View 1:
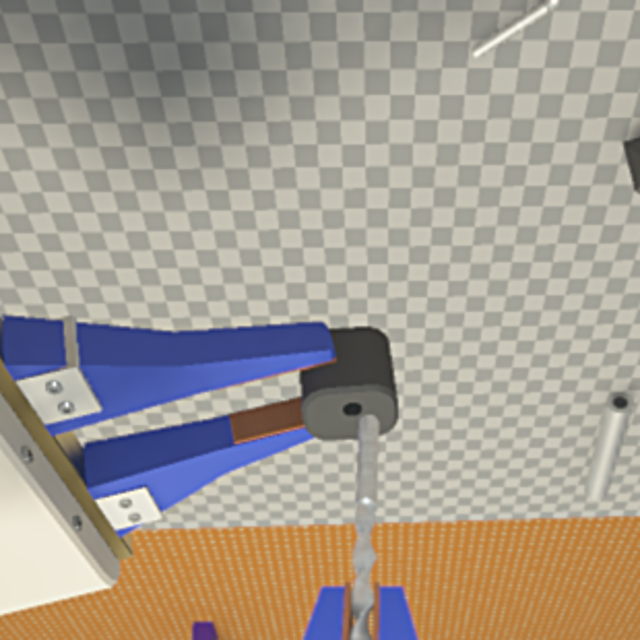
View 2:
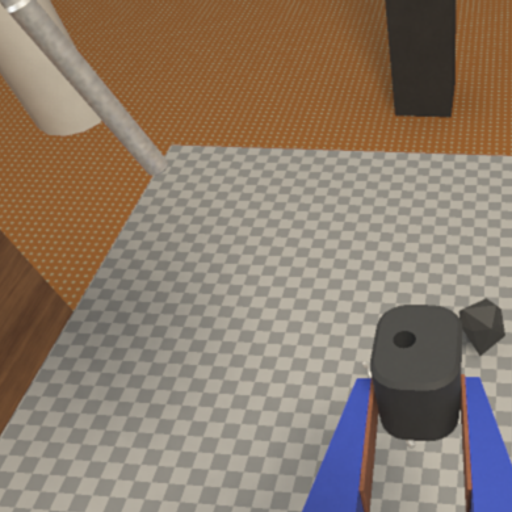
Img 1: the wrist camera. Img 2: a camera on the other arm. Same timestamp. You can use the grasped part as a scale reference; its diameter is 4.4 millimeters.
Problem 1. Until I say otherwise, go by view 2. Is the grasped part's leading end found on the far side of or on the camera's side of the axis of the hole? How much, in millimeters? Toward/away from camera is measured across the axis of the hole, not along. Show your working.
View 2: leading end at (159, 169), hole at (404, 339)
View 1: leading end at (368, 422), hole at (352, 409)
Let g be the gap along the axis, d the offset away from view 2's camera, and s the offset to the right in view 2
s ≈ -40.6 mm
In view 2 it looks 37.7 mm out along the axis: 0.66 g + 0.73 d + 0.17 s = 37.7
In view 1 it looks 3.1 mm out along the axis: 0.74 g - 0.25 d + 0.63 s = 3.1
Solving: g = 45.5 mm, d = 20.0 mm
Final answer: 20.0 mm to the far side

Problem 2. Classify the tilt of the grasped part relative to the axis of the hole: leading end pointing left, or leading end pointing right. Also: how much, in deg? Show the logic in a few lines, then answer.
Leading end at (159, 169)
20 mm back along its center line: (74, 67)
If it were straight, that would be at (106, 57)
The difference has a component of 34.9 px left
At about 6.51 px/mm, that's 34.9 / 6.51 = 5.4 mm
Its rear end leans asin(5.4 / 20) = 16° that way, so its leading end points right
Final answer: 16° right
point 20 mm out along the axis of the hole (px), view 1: (358, 462)
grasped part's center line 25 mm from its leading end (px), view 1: (366, 492)
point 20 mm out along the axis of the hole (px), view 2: (398, 280)
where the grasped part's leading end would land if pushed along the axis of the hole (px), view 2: (235, 328)
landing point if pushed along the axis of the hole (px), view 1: (352, 283)
